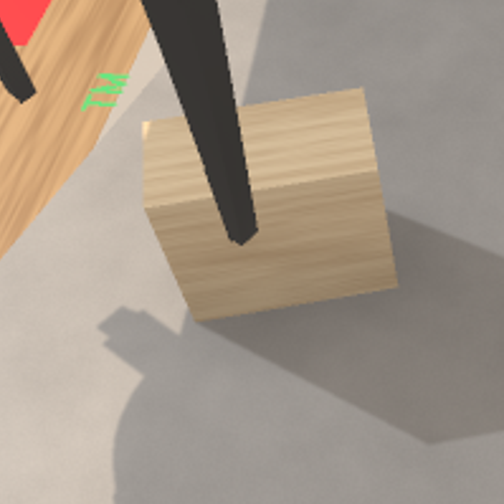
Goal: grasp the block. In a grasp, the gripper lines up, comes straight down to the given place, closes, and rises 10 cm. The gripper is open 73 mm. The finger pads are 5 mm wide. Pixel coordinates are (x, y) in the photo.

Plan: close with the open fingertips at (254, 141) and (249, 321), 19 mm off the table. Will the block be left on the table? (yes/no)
no
